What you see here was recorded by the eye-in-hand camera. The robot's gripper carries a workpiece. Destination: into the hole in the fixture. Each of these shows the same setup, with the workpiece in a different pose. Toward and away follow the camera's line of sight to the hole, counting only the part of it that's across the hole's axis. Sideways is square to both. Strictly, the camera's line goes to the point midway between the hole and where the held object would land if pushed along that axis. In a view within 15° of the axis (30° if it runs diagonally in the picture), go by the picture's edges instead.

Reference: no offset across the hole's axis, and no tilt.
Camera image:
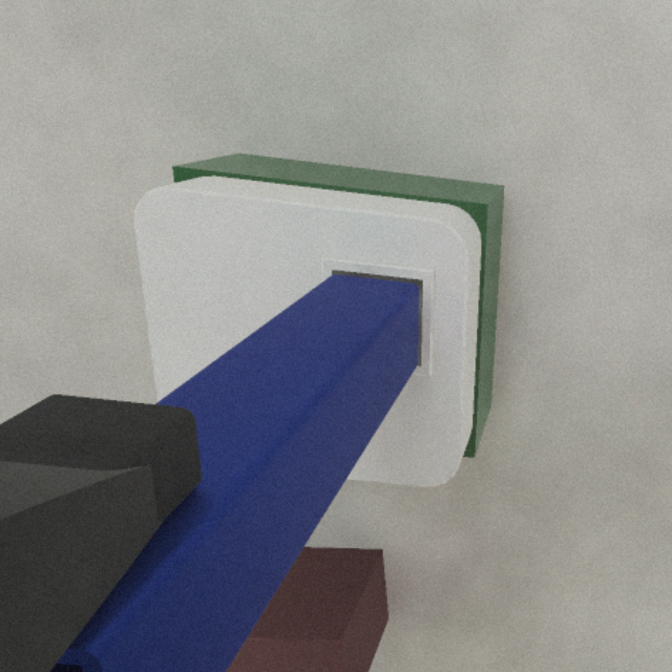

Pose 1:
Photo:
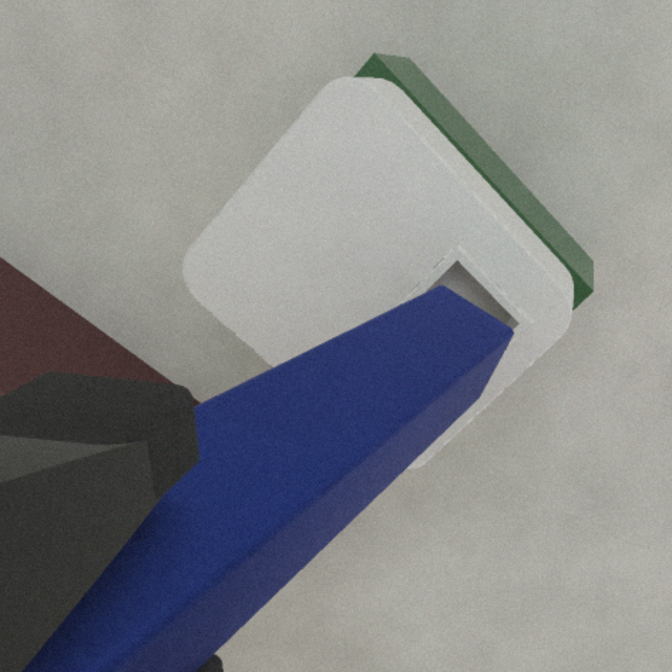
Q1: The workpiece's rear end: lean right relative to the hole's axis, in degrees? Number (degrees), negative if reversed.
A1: -10.1
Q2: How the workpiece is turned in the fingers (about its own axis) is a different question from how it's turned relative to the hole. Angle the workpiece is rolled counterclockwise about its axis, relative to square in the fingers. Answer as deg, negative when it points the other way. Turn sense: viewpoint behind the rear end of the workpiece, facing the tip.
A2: -23.6
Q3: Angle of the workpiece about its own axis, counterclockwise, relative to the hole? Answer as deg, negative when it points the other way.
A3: 17.0
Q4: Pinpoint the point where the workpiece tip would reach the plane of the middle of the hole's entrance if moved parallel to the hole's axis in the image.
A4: (466, 329)

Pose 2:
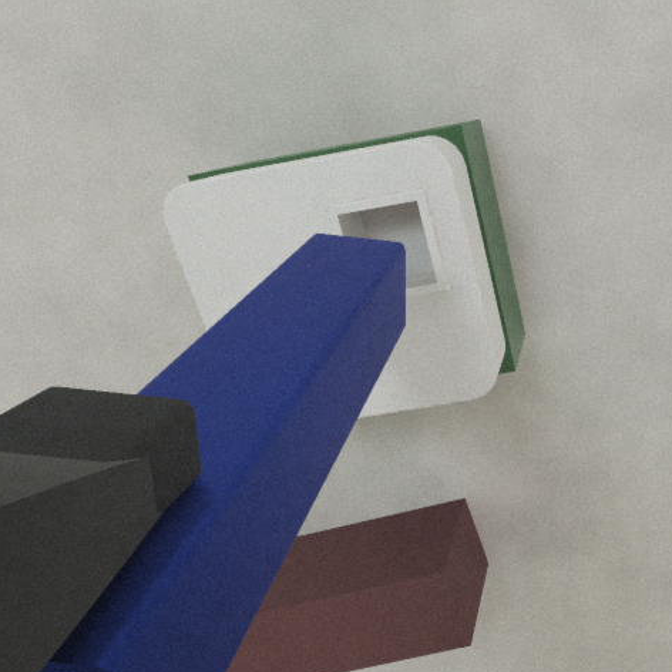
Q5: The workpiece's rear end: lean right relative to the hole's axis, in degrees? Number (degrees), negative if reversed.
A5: 1.0
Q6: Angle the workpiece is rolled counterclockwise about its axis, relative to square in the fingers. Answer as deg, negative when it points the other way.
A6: 0.1
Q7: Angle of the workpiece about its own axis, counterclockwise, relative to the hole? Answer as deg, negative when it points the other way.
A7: -16.1
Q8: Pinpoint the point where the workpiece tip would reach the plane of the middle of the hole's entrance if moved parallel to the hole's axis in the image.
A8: (388, 258)

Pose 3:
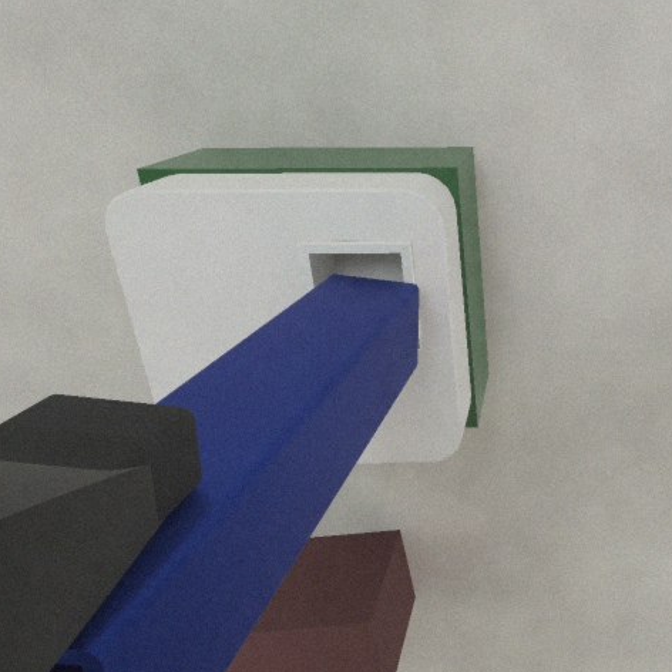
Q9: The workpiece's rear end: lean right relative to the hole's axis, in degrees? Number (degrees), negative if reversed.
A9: -2.0
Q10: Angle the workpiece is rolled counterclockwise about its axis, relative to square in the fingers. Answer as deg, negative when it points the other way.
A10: -0.3
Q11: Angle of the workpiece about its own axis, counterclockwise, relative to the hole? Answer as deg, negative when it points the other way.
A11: -6.9
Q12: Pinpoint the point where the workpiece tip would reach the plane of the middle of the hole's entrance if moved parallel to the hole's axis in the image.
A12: (377, 317)

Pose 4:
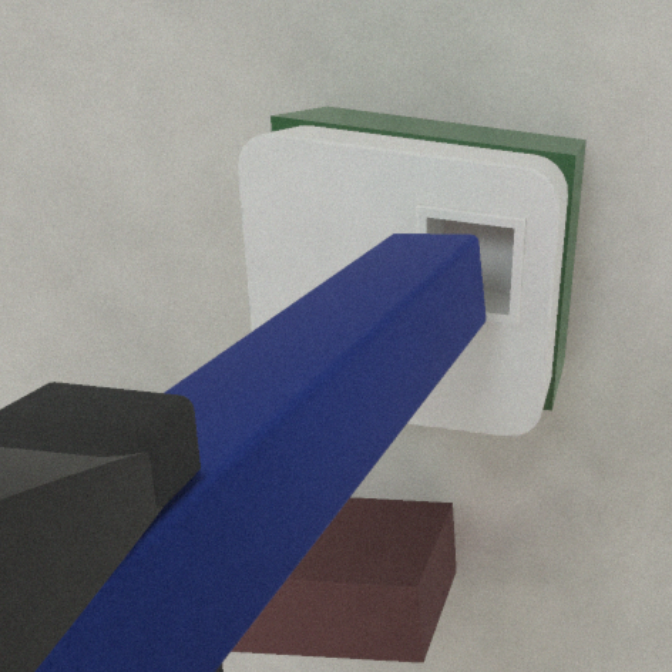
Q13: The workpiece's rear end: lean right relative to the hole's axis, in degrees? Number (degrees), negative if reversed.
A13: -5.5
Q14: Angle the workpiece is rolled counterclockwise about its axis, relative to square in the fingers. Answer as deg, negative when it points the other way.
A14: 7.0
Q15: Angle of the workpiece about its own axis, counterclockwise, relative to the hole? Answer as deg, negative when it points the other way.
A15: 7.4
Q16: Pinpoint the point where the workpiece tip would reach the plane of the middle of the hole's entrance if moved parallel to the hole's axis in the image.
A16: (451, 265)

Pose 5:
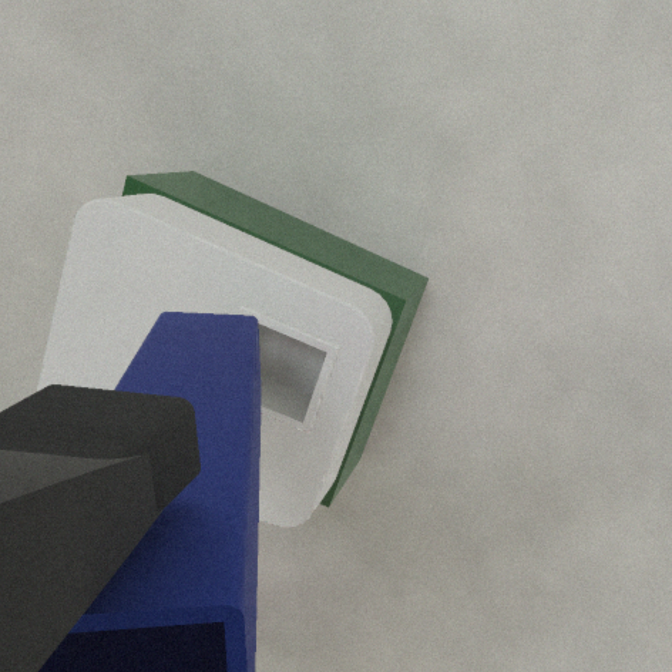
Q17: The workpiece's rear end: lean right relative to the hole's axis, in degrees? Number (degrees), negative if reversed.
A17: 17.8
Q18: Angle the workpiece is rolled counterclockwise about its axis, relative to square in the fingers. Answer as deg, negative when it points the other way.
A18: -1.4
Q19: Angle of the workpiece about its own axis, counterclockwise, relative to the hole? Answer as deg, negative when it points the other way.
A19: 18.6
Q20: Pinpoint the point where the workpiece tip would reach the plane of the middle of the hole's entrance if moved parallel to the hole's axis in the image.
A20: (247, 336)

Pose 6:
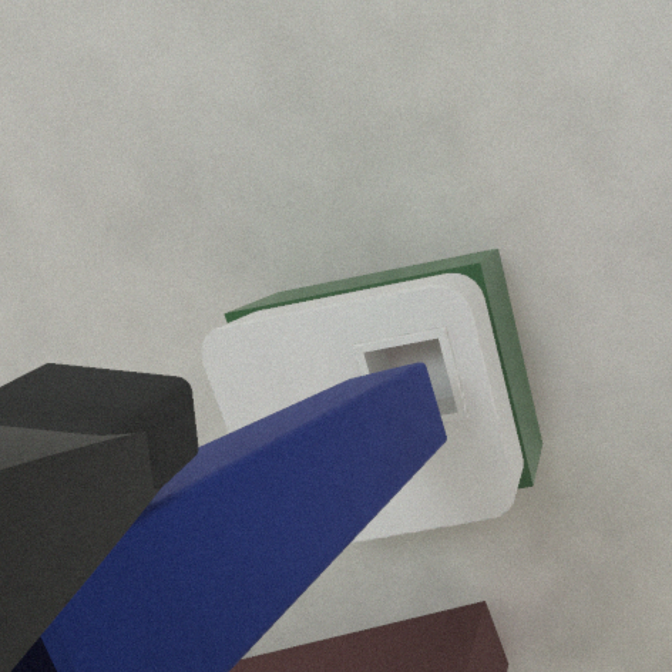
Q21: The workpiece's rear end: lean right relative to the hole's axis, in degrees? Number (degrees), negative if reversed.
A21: -1.0
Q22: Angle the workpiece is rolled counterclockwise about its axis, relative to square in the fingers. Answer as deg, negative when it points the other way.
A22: 20.2
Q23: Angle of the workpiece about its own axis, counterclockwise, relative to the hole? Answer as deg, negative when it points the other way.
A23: 2.5
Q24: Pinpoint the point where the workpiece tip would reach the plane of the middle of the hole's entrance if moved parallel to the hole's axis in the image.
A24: (419, 384)

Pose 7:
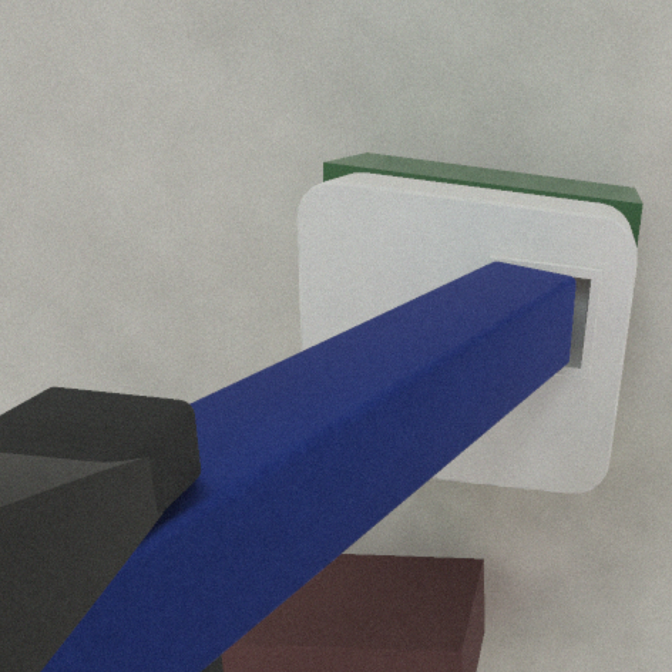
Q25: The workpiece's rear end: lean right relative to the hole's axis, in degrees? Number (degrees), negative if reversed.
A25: -19.9
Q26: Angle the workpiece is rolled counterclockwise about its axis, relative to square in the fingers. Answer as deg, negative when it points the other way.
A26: -0.5
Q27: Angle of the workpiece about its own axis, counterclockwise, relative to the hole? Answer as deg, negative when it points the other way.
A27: 0.4
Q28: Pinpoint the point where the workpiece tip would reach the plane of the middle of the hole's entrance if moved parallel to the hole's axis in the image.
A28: (531, 309)
